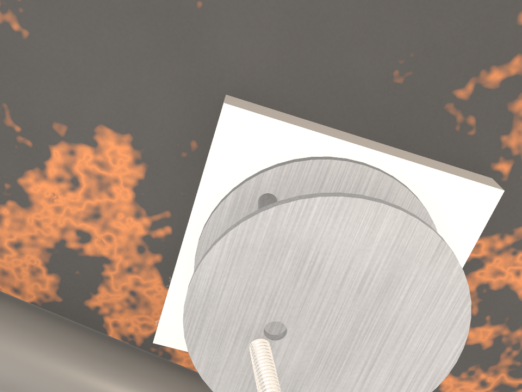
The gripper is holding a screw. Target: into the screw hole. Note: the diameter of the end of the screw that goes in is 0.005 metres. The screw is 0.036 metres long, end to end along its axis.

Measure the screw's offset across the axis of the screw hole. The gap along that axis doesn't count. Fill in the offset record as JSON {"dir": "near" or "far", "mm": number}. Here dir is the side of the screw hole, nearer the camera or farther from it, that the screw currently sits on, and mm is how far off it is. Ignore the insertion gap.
{"dir": "far", "mm": 2.2}
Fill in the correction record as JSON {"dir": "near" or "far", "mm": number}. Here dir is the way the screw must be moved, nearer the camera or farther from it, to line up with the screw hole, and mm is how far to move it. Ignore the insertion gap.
{"dir": "near", "mm": 2.2}
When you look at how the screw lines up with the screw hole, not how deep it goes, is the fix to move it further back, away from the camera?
No
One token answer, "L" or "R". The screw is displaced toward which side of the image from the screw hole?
L
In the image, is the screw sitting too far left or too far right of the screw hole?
Left
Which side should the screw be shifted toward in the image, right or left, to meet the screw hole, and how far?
Right, 3.8 mm
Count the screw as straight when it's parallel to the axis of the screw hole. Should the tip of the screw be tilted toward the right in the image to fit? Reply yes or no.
yes
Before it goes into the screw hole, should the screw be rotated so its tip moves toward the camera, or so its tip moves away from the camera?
It should be rotated so its tip moves away from the camera.
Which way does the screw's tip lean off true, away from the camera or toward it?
Toward
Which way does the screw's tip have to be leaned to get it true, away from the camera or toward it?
Away
